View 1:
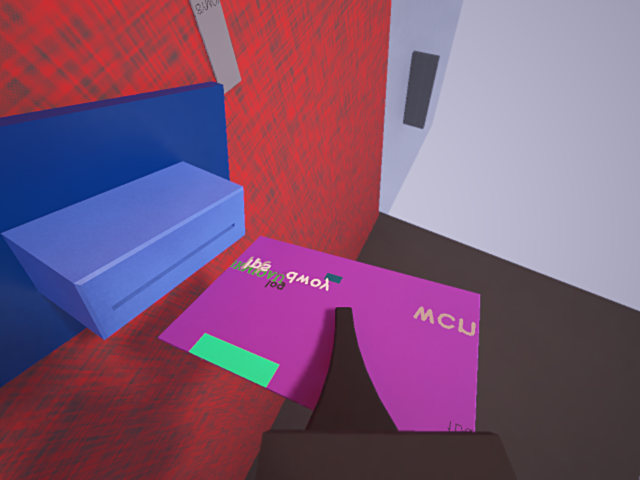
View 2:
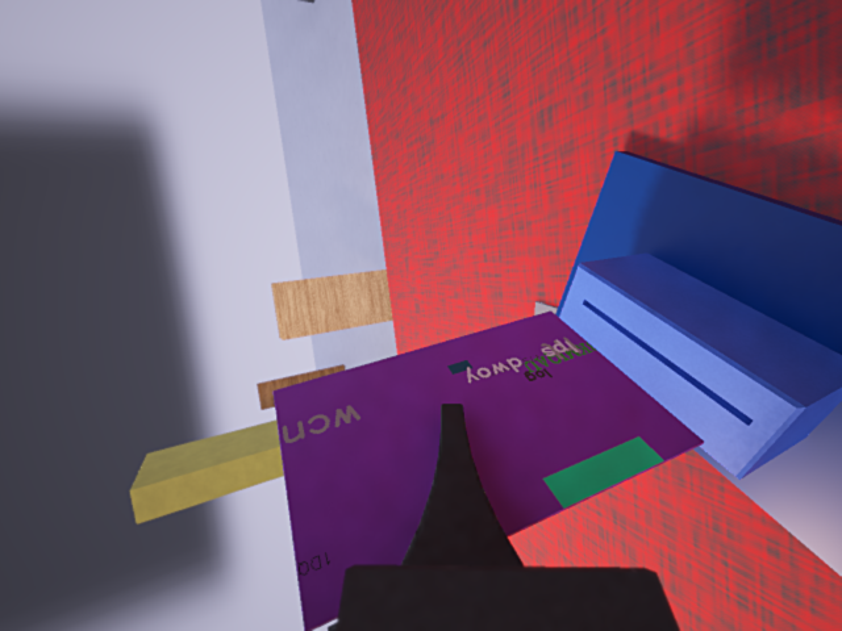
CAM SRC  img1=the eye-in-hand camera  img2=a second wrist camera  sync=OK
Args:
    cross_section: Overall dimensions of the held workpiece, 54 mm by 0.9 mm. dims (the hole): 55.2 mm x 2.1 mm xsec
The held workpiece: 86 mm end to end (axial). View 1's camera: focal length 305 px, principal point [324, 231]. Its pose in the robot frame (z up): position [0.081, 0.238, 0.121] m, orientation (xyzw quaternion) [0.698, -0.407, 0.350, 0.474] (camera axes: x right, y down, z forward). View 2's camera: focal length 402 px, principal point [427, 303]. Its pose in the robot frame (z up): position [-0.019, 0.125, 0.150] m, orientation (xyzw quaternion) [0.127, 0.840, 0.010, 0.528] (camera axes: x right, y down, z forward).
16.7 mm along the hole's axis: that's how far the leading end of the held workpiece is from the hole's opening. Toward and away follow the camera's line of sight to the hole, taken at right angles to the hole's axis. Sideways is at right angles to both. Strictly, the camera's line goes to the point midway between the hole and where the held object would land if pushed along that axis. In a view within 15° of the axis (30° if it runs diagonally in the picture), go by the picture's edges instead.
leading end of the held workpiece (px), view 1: [218, 278]
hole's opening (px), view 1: [184, 259]
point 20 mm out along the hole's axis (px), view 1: [225, 282]
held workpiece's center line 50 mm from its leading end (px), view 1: [349, 322]
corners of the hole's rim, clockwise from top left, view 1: [112, 306], [233, 223], [234, 227], [114, 310]
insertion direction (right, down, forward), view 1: [-0.87, -0.38, 0.31]
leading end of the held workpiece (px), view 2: [613, 364]
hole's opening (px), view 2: [652, 352]
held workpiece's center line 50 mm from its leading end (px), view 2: [444, 424]
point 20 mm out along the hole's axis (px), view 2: [605, 367]
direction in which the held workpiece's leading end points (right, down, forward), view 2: [0.92, -0.23, 0.31]
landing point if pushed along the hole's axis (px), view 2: [652, 352]
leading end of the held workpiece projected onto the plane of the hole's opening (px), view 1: [184, 259]
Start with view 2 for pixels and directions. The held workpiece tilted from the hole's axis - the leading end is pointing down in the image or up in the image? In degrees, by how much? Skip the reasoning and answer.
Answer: up, 2°
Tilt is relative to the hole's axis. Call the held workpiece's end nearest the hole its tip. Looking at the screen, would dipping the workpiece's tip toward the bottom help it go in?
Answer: Yes
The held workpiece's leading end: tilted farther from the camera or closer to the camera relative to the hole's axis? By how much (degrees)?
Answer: closer, 9°
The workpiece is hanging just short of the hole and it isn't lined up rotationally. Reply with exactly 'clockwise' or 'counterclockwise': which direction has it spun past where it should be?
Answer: counterclockwise
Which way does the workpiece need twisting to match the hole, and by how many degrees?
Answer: Clockwise, 2°
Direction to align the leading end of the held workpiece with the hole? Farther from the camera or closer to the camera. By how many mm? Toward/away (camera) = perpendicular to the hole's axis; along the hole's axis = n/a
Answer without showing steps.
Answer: 0.0 mm
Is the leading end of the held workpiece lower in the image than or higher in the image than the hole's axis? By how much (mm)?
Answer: 0.0 mm
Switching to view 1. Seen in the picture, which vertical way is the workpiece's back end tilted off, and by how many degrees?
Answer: Up, 8°
